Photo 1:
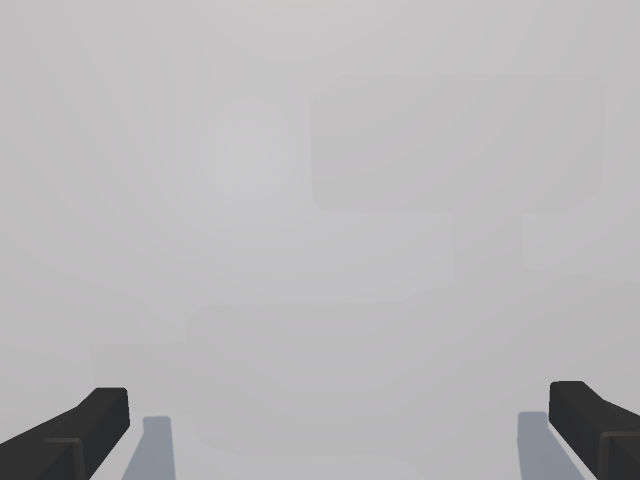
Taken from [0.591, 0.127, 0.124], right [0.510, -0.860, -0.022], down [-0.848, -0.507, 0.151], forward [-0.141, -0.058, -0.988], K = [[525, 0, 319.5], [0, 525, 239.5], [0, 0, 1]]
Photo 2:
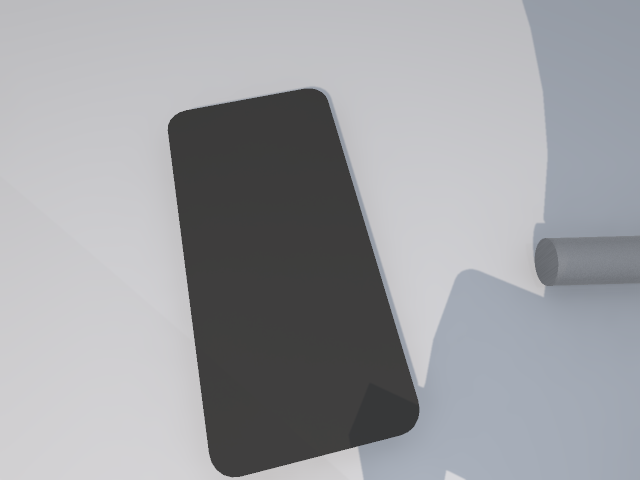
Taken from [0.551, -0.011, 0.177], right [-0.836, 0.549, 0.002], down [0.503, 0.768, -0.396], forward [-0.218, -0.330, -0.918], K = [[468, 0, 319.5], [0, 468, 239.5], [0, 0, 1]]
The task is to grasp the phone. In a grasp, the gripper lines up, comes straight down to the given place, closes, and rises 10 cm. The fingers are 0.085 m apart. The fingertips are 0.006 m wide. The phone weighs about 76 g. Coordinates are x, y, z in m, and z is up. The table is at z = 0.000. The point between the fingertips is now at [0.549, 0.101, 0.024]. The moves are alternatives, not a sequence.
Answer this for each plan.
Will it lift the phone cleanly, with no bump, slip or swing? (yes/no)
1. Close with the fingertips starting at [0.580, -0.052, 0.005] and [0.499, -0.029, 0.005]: yes
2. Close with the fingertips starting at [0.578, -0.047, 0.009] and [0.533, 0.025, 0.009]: no
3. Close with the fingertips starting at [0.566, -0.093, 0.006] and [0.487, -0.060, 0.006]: yes
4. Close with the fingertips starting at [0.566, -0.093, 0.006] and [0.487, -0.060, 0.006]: yes
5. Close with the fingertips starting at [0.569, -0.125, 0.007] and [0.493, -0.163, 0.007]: no
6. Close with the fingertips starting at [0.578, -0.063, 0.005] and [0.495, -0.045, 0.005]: yes
